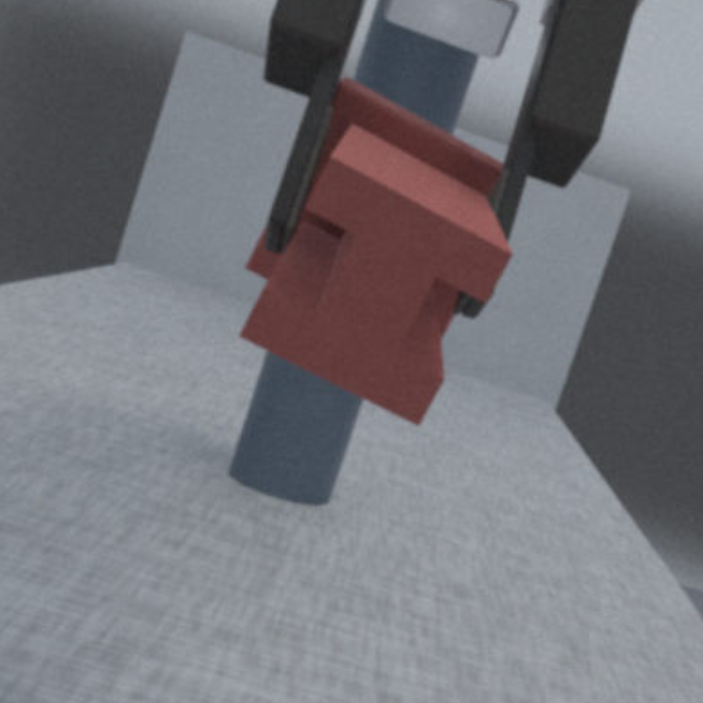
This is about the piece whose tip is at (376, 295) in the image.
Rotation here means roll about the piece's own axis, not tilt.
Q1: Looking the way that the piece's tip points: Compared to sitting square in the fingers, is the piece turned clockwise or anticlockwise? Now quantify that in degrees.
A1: 9° anticlockwise
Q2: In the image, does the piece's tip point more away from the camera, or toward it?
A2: Toward
